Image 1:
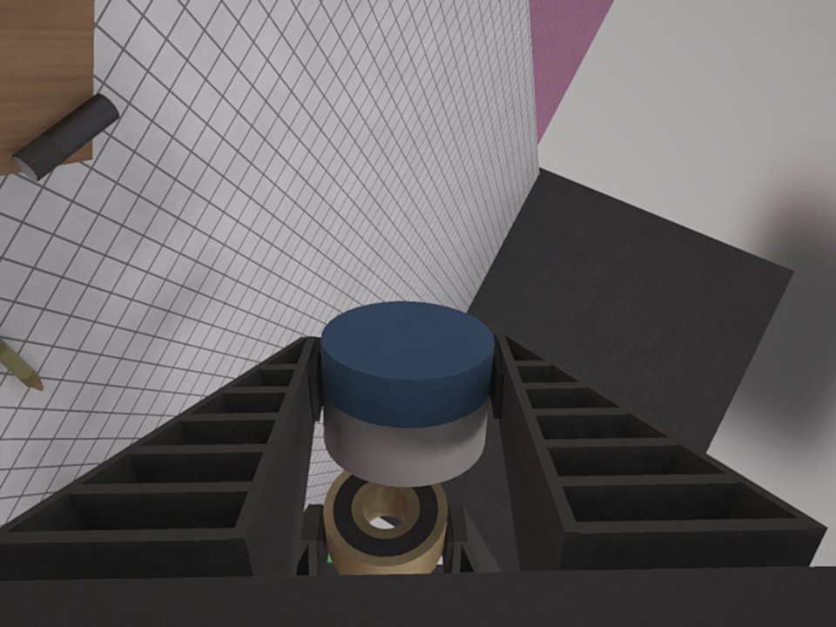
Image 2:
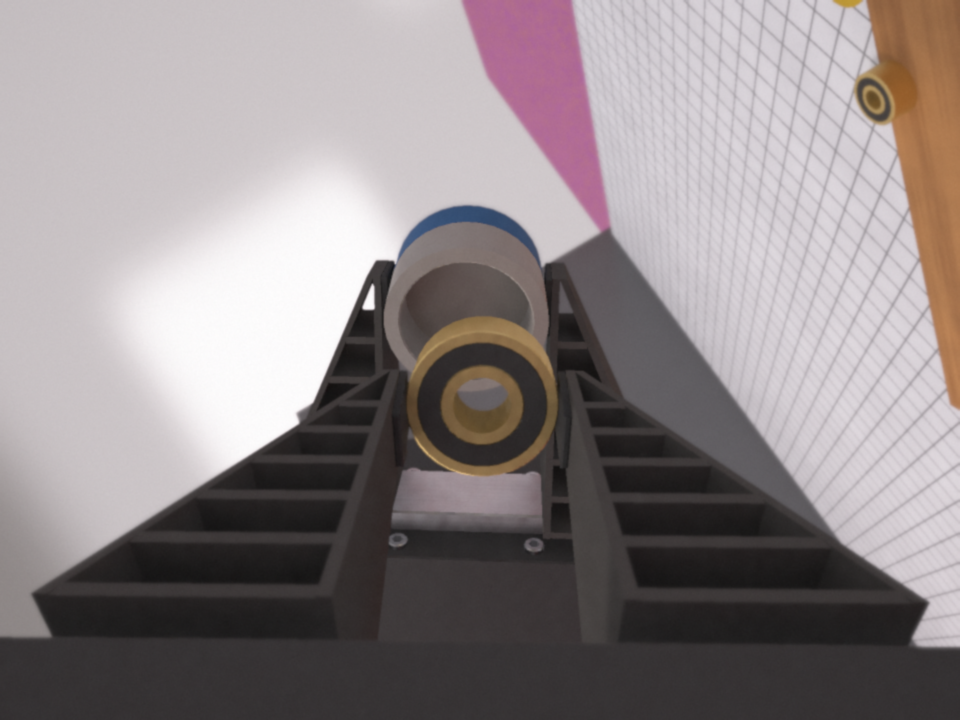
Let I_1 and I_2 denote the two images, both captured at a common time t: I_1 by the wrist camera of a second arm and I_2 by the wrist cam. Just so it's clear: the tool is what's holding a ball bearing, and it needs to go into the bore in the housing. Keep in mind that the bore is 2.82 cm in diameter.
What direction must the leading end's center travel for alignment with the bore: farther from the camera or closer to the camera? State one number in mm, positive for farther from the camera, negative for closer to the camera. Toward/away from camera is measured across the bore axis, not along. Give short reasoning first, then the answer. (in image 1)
Image 1: leading end at [385, 507], bore at [404, 433]
Image 2: leading end at [483, 385], bore at [466, 323]
Let g be the gap along the axis, d the offset away from image 1's camera, and s the offset to the right in image 1
s ≈ -3.7 mm
In image 1 it looks 16.2 mm out along the axis: 0.82 g - 0.58 d - 0.01 s = 16.2
In image 2 it looks 11.8 mm out along the axis: 0.49 g - 0.87 d + 0.05 s = 11.8
Solving: g = 16.6 mm, d = -4.4 mm
Final answer: 4.4
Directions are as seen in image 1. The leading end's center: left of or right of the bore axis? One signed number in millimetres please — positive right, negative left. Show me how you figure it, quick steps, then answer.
Leading end at [385, 507], bore at [404, 433]
Gap along the axis ≈ 16.7 mm
Pushed straight in, it lands at [387, 445]
Its miss has a component of 17.0 px left
Scale that way ≈ 4.66 px/mm
Offset = 17.0 / 4.66 = 3.6 mm
Final answer: -3.6
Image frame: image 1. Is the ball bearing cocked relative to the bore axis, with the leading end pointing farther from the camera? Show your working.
Leading end at [385, 507]
10 mm back along its center line: [385, 530]
If it were straight, that would be at [385, 541]
The difference has a component of 9.5 px farther from the camera
At about 3.18 px/mm, that's 9.5 / 3.18 = 3.0 mm
Its back end leans asin(3.0 / 10) = 17° that way, so its leading end points closer to the camera
Final answer: no
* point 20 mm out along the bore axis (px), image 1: [402, 505]
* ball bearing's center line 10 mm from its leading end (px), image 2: [482, 401]
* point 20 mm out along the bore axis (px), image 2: [463, 376]
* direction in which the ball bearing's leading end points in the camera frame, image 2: [0.02, -0.26, 0.97]
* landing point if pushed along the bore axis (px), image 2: [483, 341]
